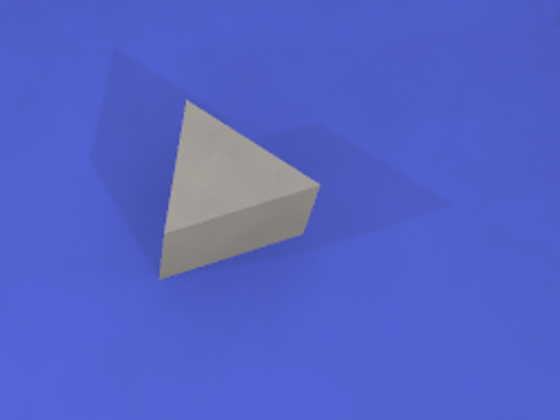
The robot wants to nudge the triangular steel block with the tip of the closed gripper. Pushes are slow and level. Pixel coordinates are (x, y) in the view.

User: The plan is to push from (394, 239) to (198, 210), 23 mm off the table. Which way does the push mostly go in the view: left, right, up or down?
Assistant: left

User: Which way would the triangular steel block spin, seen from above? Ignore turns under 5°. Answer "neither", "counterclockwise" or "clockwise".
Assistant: clockwise
